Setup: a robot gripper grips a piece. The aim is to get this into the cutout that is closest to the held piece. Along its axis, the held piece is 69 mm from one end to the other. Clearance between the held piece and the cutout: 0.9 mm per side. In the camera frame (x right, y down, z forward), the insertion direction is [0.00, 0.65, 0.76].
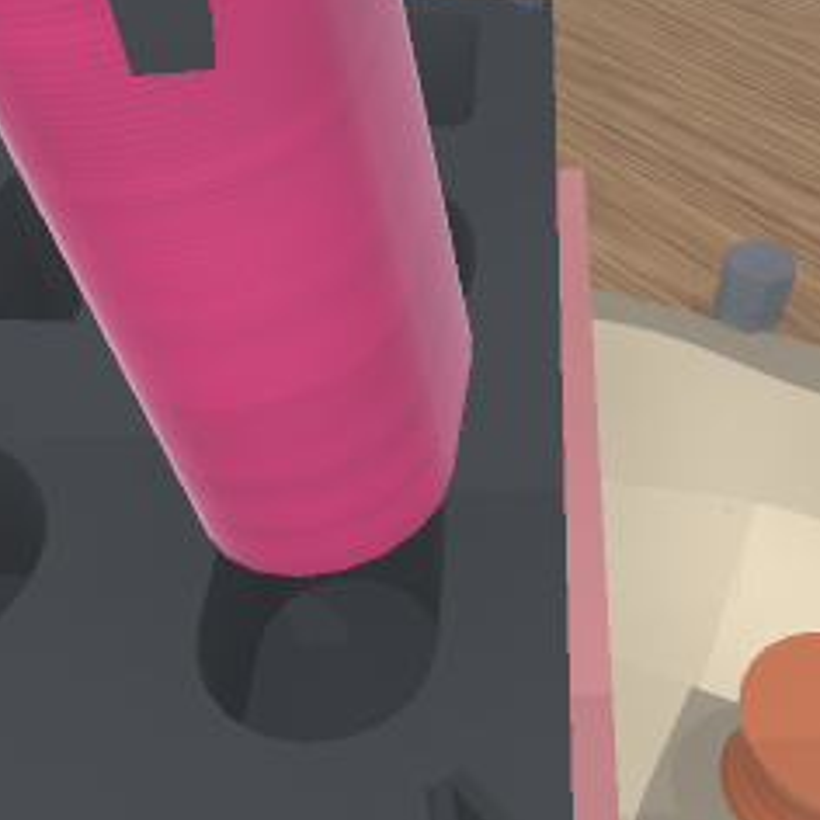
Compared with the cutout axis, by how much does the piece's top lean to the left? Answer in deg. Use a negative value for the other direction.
10
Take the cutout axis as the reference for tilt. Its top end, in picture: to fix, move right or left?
right
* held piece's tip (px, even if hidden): (345, 425)
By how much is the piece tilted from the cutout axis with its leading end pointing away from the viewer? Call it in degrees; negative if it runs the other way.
-4
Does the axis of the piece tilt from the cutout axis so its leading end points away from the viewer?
no
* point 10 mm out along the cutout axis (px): (320, 515)
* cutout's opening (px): (327, 573)
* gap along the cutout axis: 21 mm
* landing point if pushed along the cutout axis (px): (356, 554)
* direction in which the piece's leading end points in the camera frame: [0.19, 0.68, 0.71]
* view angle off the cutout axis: 36°
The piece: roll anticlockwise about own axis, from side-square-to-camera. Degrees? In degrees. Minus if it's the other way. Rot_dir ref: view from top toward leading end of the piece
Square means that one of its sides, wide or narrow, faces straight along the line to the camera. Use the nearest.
-23
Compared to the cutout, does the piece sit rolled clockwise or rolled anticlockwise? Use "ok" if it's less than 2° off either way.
clockwise
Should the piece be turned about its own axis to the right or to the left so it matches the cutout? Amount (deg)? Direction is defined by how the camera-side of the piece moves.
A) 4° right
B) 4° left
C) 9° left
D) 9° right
A
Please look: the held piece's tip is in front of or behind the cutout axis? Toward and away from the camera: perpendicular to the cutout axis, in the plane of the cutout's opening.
behind
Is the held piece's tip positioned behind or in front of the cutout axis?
behind
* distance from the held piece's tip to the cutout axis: 4 mm
